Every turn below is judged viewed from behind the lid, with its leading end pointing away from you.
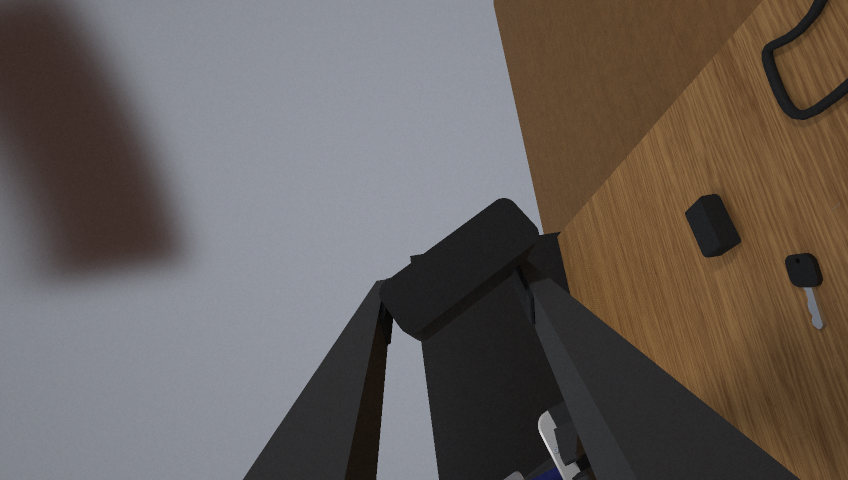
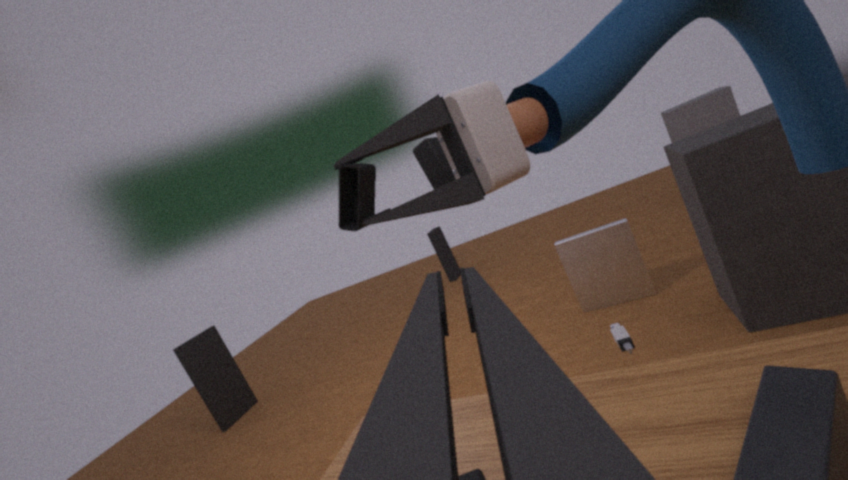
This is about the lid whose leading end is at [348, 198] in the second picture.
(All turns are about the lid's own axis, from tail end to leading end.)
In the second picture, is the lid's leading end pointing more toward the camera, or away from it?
Toward
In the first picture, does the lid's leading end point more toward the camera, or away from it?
Away
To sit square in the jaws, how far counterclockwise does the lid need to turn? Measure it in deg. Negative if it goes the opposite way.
-29
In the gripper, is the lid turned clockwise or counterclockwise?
Counterclockwise
